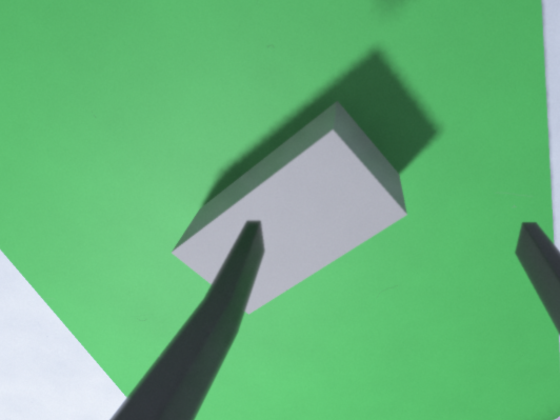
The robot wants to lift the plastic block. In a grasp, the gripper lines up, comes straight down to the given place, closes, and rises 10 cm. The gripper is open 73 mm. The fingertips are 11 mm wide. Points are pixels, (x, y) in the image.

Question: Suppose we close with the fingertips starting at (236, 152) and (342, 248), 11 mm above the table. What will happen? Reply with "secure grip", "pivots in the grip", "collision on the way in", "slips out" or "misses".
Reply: secure grip
